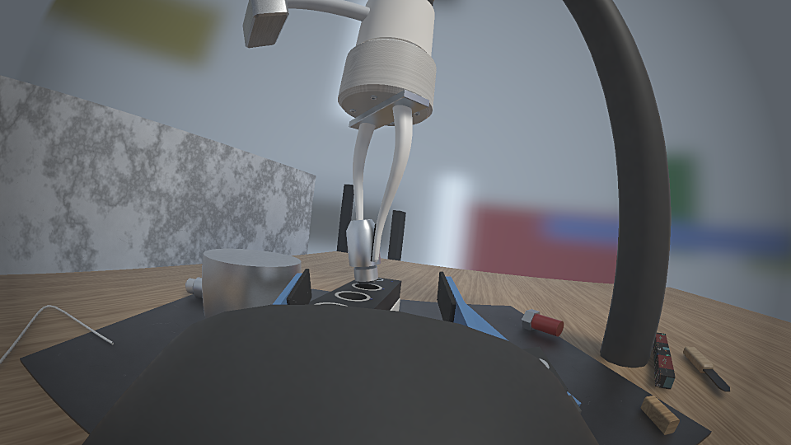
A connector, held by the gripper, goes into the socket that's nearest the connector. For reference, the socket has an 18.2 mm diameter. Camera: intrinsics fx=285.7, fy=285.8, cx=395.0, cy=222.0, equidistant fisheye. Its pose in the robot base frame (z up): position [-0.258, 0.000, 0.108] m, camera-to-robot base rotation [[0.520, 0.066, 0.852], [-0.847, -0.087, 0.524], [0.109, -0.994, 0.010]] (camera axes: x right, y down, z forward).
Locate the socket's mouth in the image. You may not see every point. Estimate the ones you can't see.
(367, 286)

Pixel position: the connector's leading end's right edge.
(375, 281)

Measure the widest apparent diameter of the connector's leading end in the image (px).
16 px

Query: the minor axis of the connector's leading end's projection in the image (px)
4 px

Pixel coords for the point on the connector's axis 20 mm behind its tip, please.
(364, 256)

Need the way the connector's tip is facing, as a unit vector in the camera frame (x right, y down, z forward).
[0.08, 1.00, 0.03]

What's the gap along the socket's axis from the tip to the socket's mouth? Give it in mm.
2.0 mm

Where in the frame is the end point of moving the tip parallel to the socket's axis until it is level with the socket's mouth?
(366, 284)

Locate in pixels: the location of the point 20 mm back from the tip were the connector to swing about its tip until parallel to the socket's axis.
(369, 256)

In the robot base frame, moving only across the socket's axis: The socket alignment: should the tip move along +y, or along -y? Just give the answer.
-y

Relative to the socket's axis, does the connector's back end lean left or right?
left

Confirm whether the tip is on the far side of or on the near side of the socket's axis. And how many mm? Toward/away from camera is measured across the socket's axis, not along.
Can't tell exactly from this view: probably between 3.0 mm to the near side and 11.0 mm to the far side. I'd look again from closer, or from another side.

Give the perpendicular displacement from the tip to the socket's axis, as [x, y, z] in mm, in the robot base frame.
[-4.1, -3.5, 0.0]
